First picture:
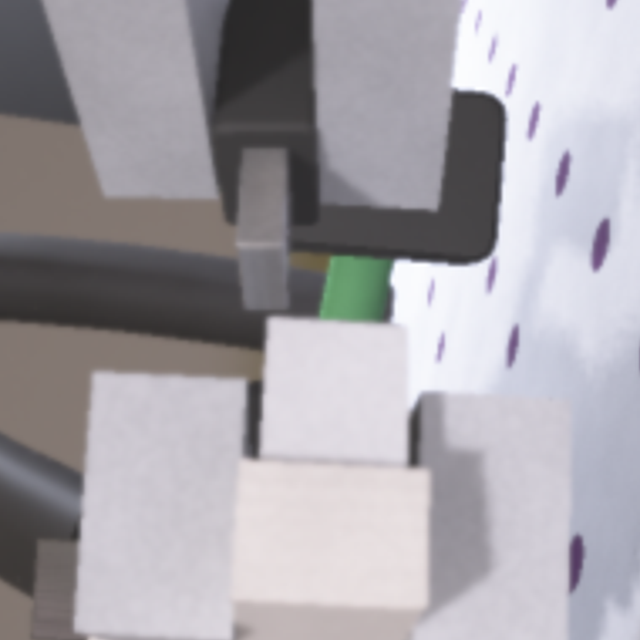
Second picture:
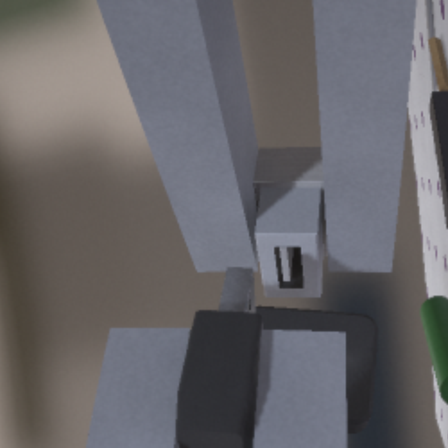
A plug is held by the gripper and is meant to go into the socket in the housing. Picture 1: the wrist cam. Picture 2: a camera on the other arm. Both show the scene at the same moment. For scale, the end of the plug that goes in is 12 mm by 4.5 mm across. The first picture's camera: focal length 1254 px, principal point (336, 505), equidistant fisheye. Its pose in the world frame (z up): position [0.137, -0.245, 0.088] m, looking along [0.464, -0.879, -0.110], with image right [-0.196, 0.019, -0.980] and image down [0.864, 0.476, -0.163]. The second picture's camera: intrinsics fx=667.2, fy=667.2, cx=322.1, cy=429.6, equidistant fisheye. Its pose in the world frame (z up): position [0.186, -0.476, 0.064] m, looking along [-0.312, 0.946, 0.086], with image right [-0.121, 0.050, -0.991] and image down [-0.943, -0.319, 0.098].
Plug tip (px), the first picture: (263, 279)
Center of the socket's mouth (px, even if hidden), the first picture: (332, 365)
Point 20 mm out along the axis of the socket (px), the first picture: (340, 174)
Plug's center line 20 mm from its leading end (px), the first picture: (271, 122)
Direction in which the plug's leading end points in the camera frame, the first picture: [-0.02, 0.93, -0.37]
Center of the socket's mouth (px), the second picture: (289, 268)
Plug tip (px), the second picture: (242, 290)
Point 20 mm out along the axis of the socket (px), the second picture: (281, 353)
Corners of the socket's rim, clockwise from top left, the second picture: (273, 246), (300, 246), (304, 288), (279, 288)
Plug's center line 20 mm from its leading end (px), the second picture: (225, 385)
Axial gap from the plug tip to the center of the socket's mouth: 12.7 mm
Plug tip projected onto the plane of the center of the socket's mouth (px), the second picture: (249, 237)
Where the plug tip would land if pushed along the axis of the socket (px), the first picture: (255, 398)
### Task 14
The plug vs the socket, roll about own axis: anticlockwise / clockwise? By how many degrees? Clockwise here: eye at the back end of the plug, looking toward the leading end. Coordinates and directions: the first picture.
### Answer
4° clockwise
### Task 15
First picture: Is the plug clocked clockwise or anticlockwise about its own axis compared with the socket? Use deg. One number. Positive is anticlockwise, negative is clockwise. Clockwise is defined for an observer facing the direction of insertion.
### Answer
-4
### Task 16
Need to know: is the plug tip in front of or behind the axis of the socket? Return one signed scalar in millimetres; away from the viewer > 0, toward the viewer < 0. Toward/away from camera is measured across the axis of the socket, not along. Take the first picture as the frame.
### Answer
+8.5
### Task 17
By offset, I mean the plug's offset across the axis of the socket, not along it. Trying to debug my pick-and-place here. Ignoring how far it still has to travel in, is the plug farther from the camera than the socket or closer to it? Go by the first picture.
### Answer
Farther
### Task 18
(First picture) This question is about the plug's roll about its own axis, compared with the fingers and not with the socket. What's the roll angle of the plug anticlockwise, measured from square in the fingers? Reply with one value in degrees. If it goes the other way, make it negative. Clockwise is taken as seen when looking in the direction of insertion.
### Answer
0
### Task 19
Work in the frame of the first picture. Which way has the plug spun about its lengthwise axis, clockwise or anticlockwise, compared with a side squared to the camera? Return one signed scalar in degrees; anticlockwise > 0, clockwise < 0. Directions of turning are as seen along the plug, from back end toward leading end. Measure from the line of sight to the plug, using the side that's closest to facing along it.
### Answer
-5
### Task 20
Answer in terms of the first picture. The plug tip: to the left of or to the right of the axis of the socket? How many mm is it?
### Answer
6.8 mm left
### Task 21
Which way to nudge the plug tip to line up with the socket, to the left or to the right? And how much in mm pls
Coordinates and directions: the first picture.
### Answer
6.8 mm right
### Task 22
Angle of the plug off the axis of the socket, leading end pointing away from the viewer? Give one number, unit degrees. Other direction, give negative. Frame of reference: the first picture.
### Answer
-4
